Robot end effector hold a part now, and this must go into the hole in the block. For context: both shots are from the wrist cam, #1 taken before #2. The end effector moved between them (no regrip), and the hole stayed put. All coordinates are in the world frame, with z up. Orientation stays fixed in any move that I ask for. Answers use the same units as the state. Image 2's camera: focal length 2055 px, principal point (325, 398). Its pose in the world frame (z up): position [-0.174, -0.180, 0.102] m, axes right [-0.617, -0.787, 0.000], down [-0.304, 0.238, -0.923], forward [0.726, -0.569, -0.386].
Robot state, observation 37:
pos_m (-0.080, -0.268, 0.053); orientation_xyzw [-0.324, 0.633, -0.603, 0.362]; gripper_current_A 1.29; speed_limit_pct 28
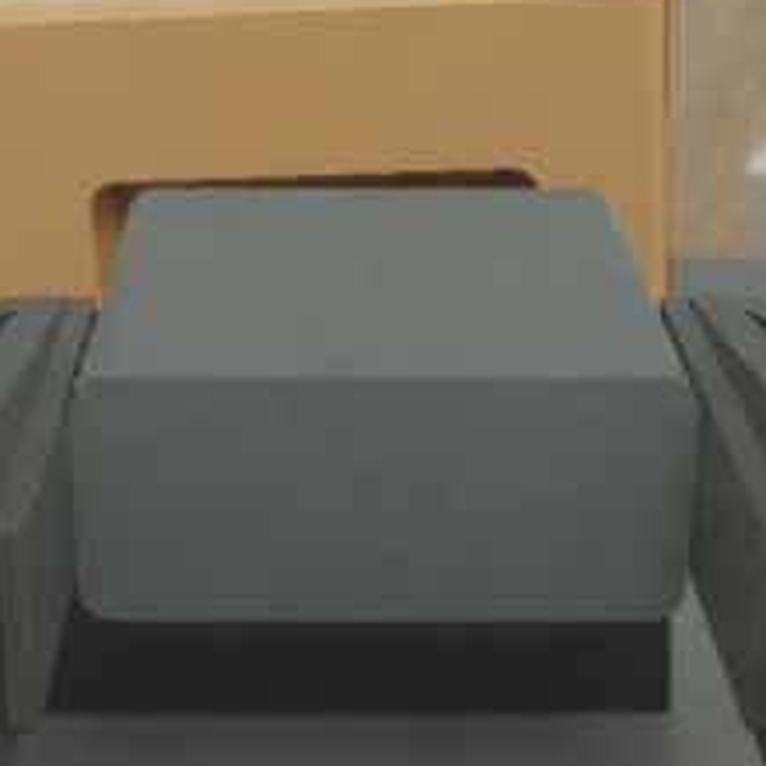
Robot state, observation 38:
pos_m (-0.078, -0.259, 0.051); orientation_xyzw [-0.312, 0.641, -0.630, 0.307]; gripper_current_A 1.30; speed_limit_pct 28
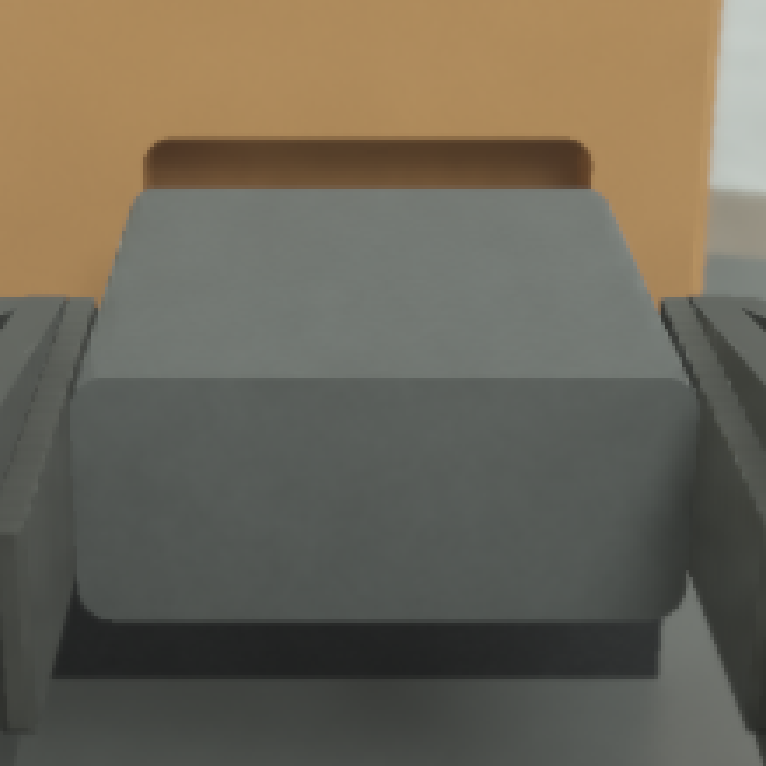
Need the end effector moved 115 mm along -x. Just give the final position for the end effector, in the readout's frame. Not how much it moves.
(-0.193, -0.259, 0.051)
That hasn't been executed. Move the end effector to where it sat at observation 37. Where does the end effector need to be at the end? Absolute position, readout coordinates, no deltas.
(-0.080, -0.268, 0.053)
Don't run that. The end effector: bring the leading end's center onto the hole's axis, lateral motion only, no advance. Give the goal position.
(-0.078, -0.259, 0.051)
